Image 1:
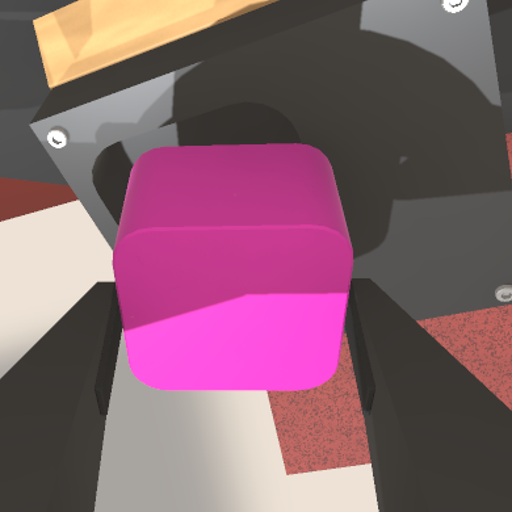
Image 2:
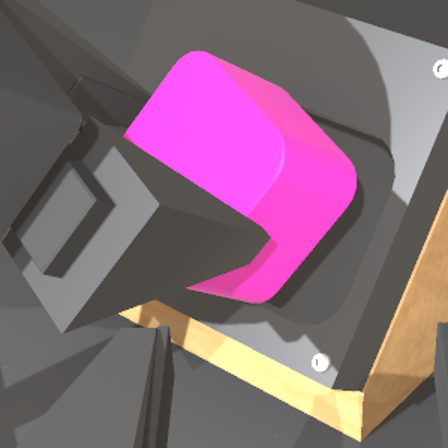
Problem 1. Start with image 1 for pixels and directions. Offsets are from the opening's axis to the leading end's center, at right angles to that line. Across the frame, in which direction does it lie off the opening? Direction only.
right
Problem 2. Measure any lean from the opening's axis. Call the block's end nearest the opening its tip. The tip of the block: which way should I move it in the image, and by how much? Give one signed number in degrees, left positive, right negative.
-6°
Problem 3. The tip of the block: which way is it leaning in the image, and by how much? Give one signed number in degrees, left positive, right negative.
6°
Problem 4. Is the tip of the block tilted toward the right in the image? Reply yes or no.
no
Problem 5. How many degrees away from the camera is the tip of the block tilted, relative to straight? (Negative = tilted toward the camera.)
4°
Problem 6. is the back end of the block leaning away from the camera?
no
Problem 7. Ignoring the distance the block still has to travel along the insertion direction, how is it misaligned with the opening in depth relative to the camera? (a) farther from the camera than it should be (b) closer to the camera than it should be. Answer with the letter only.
b
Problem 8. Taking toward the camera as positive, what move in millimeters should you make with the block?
-1.0 mm
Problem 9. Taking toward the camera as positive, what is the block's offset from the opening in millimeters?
1.0 mm
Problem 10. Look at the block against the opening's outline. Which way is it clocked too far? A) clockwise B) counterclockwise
A
